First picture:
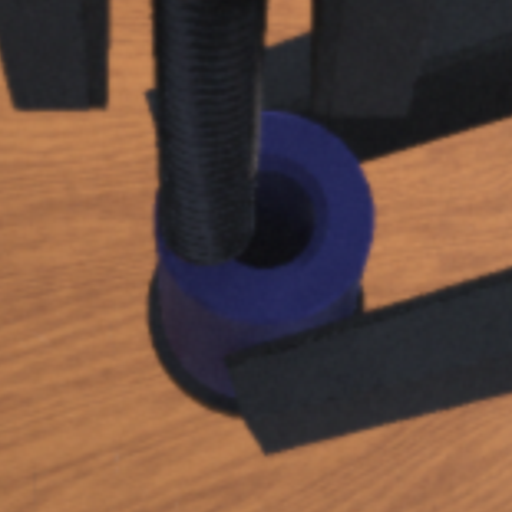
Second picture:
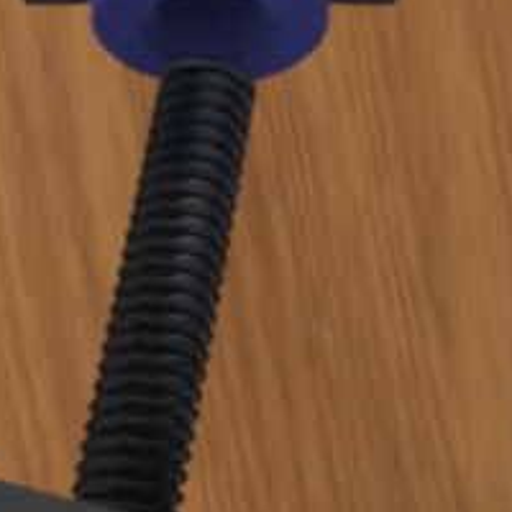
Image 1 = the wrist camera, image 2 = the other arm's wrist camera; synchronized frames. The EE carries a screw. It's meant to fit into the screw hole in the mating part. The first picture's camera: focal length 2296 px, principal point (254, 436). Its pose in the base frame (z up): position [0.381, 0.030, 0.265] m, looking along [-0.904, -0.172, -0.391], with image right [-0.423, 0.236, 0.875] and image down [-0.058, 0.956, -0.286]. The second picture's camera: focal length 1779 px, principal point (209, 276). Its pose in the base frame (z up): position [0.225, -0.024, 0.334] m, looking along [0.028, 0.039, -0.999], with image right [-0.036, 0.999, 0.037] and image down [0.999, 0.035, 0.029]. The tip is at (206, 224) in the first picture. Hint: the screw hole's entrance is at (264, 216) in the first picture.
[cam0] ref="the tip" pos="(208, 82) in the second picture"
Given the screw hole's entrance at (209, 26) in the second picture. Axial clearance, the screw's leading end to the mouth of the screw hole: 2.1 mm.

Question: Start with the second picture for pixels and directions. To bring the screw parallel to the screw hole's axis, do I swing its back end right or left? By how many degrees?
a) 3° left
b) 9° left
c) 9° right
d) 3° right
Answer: c

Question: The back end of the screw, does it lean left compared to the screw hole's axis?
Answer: yes

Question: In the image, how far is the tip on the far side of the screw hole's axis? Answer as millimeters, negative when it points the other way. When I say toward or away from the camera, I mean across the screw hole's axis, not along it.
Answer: 4.9

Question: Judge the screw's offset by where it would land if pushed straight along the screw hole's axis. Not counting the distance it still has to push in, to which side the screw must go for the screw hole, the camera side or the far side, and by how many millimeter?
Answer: To the camera side, 4.9 mm.

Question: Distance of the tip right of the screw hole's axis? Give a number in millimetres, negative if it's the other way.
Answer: -0.1

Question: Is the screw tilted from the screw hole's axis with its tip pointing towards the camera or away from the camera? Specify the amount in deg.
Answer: away, 3°

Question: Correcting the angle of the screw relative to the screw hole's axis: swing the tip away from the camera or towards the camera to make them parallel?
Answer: towards

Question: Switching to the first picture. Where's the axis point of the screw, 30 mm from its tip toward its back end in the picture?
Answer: (209, 44)

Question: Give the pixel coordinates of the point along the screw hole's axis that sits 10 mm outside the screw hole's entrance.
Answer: (267, 182)

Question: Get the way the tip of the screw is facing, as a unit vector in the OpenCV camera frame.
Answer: [-0.02, 0.33, 0.94]

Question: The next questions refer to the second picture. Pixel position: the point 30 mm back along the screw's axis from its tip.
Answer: (140, 428)

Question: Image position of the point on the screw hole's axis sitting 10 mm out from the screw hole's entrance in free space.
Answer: (209, 140)

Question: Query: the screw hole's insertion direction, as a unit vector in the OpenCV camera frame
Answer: [0.00, -0.91, 0.42]

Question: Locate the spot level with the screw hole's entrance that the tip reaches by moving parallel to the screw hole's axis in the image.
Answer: (208, 60)

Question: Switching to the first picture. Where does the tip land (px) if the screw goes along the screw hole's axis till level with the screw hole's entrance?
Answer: (206, 231)
